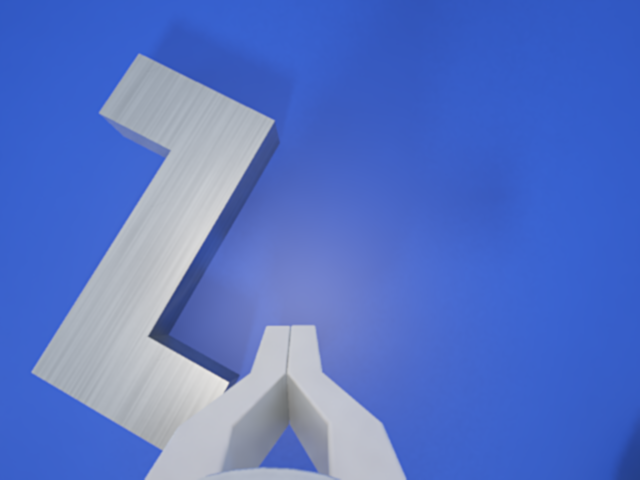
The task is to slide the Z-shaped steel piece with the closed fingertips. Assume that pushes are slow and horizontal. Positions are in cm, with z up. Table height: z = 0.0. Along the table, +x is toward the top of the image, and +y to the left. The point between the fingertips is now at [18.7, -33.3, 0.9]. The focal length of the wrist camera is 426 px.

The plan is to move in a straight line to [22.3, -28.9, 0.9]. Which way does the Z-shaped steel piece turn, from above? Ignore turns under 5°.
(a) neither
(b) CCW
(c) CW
a

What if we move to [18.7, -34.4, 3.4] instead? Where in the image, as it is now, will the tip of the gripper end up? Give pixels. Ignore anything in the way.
[325, 357]
